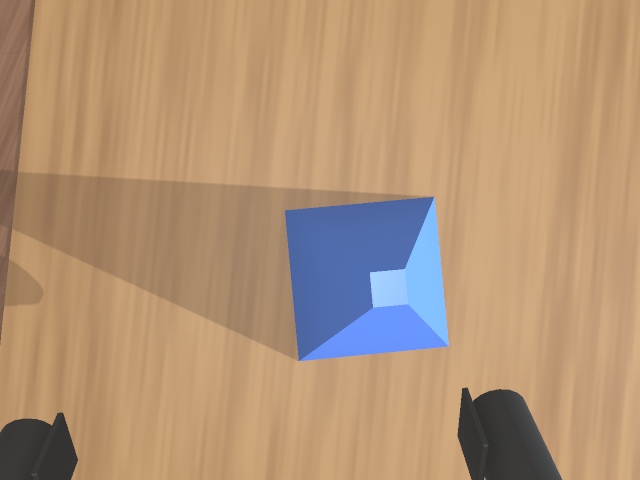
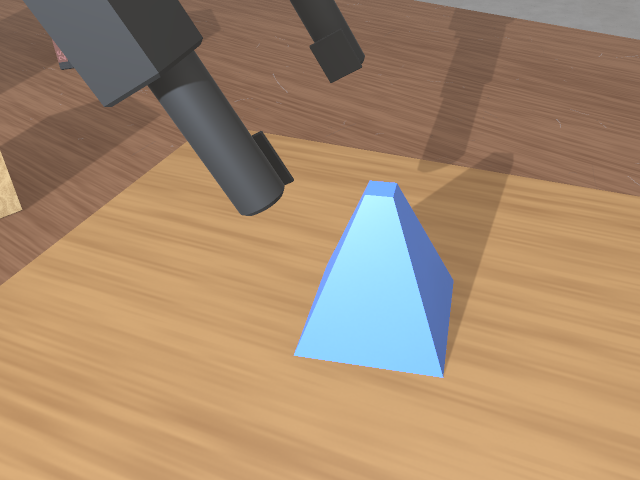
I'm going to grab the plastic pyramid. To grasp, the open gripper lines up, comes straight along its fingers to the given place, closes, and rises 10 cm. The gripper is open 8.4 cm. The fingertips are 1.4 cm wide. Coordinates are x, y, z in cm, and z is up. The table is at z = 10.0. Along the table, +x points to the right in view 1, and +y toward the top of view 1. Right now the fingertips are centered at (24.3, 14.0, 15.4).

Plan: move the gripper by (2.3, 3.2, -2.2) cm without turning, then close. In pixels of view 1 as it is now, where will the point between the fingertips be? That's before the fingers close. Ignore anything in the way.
(362, 272)

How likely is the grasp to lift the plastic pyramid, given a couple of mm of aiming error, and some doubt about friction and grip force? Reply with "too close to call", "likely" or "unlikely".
likely
